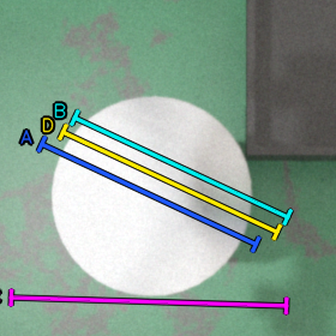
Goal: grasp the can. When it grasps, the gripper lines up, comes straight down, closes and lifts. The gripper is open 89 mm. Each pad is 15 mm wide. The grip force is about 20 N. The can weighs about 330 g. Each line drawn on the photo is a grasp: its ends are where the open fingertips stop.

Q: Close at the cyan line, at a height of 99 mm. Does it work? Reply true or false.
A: true
